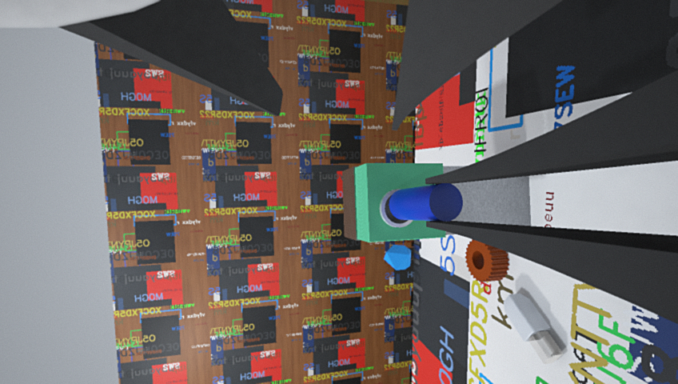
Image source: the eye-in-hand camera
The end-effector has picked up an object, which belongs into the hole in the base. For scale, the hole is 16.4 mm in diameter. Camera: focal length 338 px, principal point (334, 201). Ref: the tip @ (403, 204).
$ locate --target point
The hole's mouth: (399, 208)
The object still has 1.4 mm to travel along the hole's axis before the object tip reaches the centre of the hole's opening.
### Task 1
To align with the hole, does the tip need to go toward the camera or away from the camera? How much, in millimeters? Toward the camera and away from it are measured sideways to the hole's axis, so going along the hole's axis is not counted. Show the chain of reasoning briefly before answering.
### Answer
Tip at (403, 204), hole at (399, 208)
Gap along the axis ≈ 1.4 mm
Pushed straight in, it lands at (402, 204)
Its miss has a component of 2.8 px away from the camera
Scale that way ≈ 1.76 px/mm
Offset = 2.8 / 1.76 = 1.6 mm
Answer: Toward, 1.6 mm

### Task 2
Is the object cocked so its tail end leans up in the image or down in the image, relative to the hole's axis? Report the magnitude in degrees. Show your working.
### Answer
Tip at (403, 204)
30 mm back along its center line: (434, 202)
If it were straight, that would be at (432, 203)
The difference has a component of 0.9 px up in the image
At about 2.28 px/mm, that's 0.9 / 2.28 = 0.4 mm
Its tail end leans asin(0.4 / 30) = 1° that way, so its tip points down in the image
Answer: Up, 1 deg
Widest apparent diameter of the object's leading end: 30 px
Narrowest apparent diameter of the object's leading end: 27 px
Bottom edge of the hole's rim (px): (399, 223)
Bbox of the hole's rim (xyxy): [384, 192, 413, 223]
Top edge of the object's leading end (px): (402, 189)
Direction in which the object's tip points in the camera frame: [-0.27, 0.03, 0.96]
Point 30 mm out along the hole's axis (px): (427, 208)
